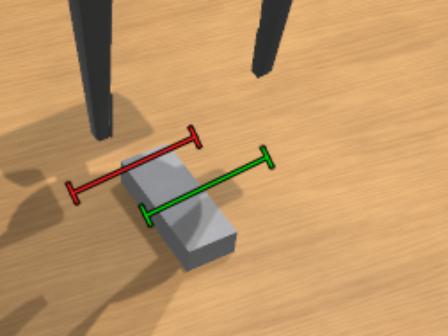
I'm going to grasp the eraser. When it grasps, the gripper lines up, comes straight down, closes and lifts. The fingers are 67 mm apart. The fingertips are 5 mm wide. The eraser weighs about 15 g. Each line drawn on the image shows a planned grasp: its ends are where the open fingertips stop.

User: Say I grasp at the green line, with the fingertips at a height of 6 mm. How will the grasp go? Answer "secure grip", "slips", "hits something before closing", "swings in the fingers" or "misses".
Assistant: secure grip
